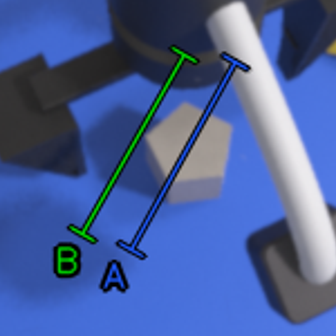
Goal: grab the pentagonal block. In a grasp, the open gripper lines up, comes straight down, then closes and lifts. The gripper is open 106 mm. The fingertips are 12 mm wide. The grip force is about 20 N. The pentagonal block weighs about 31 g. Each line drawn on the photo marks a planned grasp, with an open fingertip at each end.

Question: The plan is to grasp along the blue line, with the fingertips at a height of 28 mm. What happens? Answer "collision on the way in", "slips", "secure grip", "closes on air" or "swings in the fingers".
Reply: secure grip
